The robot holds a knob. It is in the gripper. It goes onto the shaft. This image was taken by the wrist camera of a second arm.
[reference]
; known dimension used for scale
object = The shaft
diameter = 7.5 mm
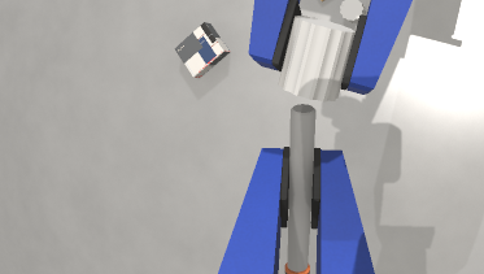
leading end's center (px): [308, 90]
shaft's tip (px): [303, 108]
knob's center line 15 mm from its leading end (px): [321, 40]
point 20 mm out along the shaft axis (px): [305, 42]
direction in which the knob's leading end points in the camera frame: [-0.23, 0.93, 0.29]
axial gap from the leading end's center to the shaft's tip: 5.8 mm
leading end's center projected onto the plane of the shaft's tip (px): [307, 108]
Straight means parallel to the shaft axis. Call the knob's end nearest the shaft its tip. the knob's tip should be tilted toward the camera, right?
no
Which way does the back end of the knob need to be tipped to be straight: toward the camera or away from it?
The back end needs to be tipped toward the camera.
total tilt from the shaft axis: 14°
